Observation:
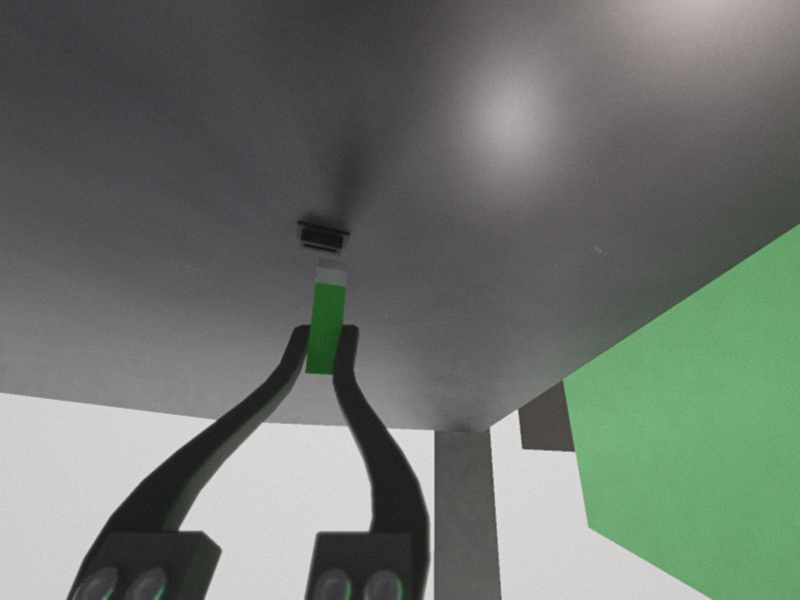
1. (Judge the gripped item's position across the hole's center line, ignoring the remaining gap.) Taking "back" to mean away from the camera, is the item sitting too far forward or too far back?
too far back

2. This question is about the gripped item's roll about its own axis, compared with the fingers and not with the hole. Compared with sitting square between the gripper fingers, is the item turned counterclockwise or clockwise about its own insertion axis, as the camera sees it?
Clockwise

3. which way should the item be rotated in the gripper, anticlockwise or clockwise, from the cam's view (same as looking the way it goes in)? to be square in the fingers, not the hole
anticlockwise

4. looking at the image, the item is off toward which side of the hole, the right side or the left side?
the right side

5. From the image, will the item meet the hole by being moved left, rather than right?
Yes

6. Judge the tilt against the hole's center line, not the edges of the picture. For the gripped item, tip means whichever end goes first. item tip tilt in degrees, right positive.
-3.5

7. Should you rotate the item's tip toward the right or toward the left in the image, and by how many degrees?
Toward the right, 3.5°

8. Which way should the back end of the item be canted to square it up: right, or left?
It should be canted left.
